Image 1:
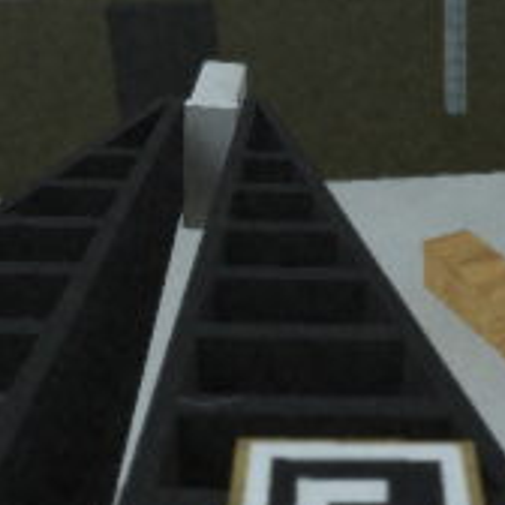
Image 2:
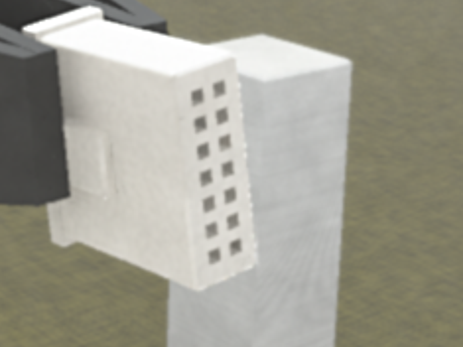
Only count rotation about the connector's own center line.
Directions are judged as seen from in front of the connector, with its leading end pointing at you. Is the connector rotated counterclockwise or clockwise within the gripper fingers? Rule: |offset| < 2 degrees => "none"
Counterclockwise

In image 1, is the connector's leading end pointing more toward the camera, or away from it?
Away

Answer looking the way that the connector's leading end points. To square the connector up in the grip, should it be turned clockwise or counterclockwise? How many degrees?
Counterclockwise, 3 degrees
